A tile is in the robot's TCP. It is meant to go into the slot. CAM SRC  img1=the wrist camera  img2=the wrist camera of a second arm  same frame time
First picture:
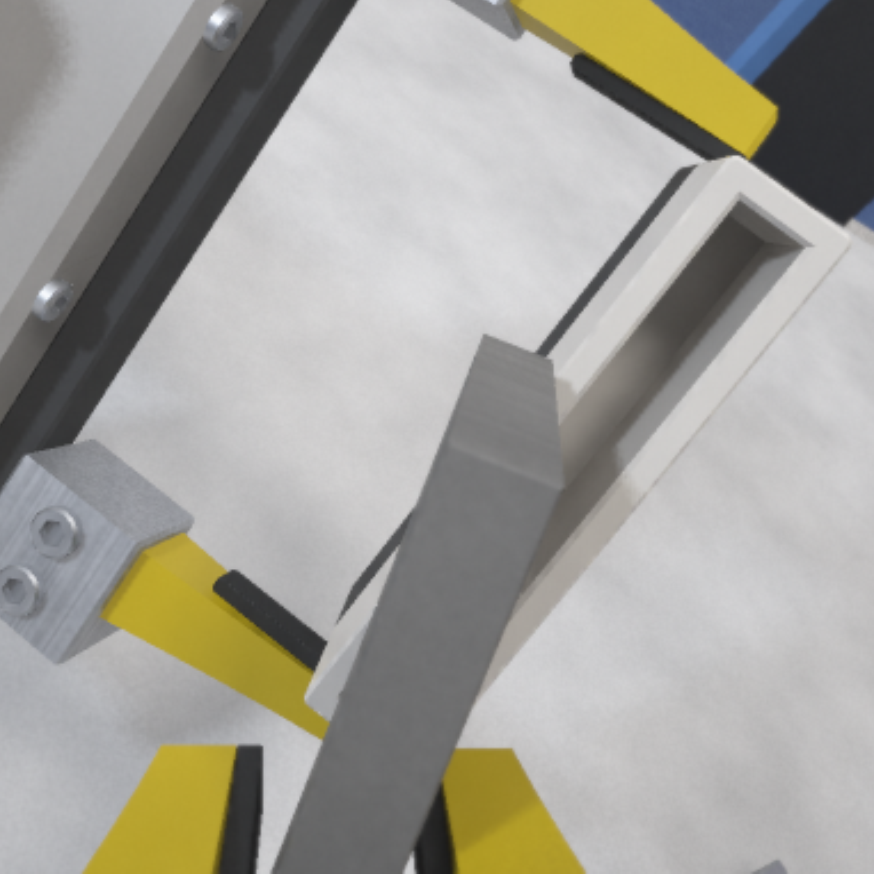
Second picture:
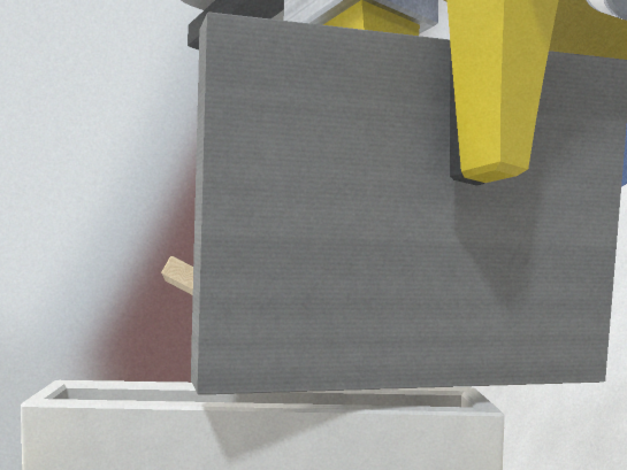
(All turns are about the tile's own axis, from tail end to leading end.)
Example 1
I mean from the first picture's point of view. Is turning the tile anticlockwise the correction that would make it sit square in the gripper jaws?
Yes

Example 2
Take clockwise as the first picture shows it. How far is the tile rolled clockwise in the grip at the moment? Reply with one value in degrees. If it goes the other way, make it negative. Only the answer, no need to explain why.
20
